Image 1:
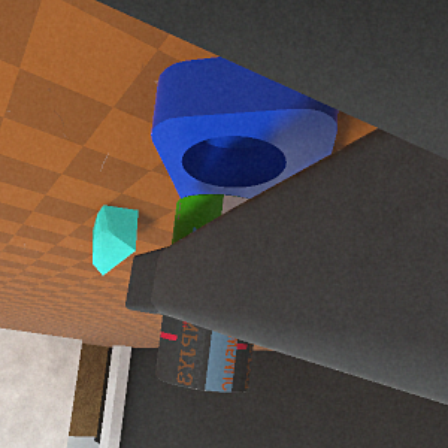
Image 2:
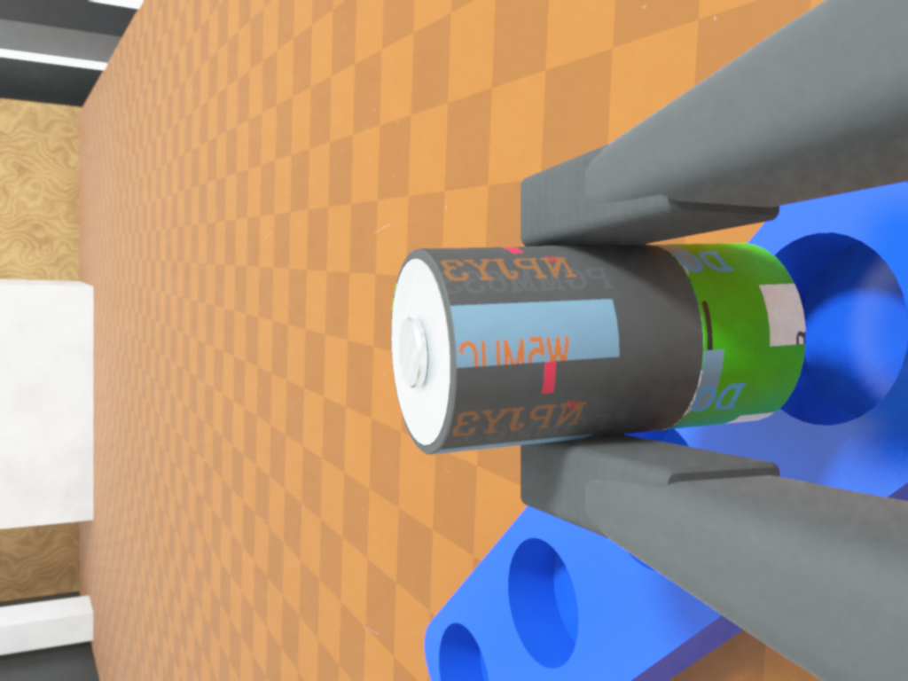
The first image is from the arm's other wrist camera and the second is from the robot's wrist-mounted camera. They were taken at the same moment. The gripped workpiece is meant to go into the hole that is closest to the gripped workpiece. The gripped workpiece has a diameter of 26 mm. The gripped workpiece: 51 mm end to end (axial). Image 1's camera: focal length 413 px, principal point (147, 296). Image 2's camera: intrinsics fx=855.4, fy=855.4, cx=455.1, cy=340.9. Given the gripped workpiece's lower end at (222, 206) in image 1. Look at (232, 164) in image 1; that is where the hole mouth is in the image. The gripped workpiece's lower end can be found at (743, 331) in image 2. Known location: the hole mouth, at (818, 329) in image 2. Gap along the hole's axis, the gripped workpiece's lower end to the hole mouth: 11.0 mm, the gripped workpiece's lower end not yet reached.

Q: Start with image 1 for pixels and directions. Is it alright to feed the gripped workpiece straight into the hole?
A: Not yet. Tilt the gripped workpiece's back end 8.1 degrees closer to the camera, pivoting on its leading end. Shift the gripped workpiece 1.8 mm right and 3.7 mm closer to the camera. Then push it straight in.
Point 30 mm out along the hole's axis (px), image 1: (223, 268)
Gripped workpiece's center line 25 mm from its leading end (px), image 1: (211, 294)
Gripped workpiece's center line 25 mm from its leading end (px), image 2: (592, 341)
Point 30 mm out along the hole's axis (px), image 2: (662, 329)
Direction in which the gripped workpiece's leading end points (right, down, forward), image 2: [0.94, -0.05, 0.34]
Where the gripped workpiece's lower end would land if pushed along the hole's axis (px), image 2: (795, 331)
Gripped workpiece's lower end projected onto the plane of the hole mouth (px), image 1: (225, 171)
